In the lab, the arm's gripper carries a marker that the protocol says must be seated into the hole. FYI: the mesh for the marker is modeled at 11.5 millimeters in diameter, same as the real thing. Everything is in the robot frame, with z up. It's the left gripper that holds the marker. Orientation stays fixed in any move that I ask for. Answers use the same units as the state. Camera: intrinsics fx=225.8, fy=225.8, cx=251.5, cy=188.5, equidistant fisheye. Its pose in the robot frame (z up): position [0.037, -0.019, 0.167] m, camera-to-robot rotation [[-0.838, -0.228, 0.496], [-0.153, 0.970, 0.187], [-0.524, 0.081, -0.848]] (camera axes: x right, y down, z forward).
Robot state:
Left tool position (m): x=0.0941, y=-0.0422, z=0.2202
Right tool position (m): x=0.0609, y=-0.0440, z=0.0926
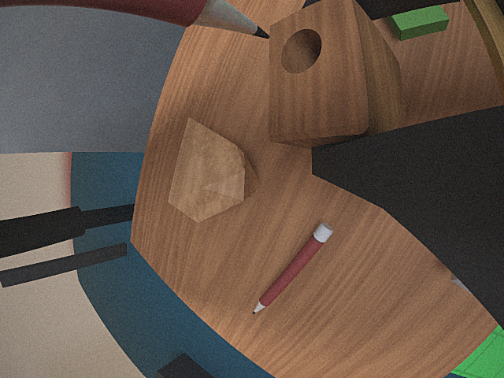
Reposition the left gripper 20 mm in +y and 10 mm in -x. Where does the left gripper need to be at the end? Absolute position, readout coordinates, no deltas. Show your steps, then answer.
Now at x=0.0941, y=-0.0422, z=0.2202
Move by x=-0.0100, y=0.0200, z=0.0000
x: 0.0941 - 0.0100 = 0.0841
y: -0.0422 + 0.0200 = -0.0222
z: 0.2202 + 0.0000 = 0.2202
Answer: x=0.0841, y=-0.0222, z=0.2202
